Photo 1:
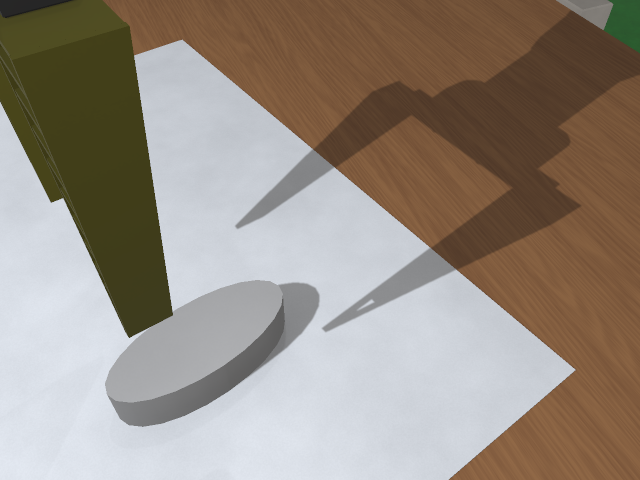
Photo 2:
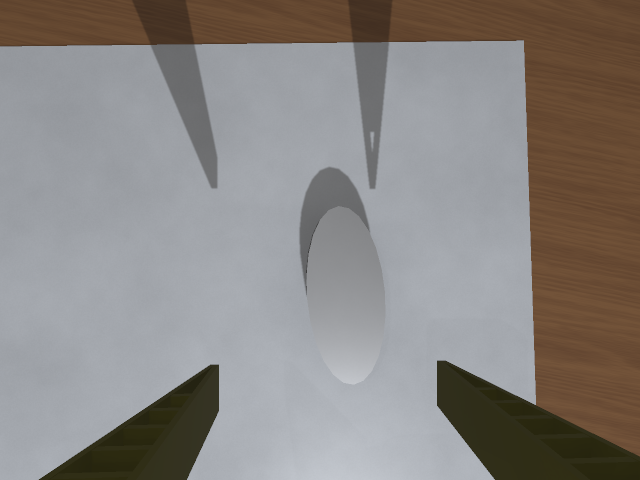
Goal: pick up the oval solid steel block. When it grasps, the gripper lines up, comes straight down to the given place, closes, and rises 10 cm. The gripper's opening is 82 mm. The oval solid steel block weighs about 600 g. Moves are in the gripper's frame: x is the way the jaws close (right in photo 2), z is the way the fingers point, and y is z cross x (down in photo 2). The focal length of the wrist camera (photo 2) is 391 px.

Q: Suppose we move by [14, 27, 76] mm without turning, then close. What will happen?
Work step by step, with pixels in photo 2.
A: Open fingertips: [271, 384] and [414, 381]
Their height above the table: 13 mm
Way in: clear.
The fingers overlap it by 11 mm from their tips.
They meet a corner or a slope.
That's too steep for friction to hold.
Answer: It slips out as the fingers close.
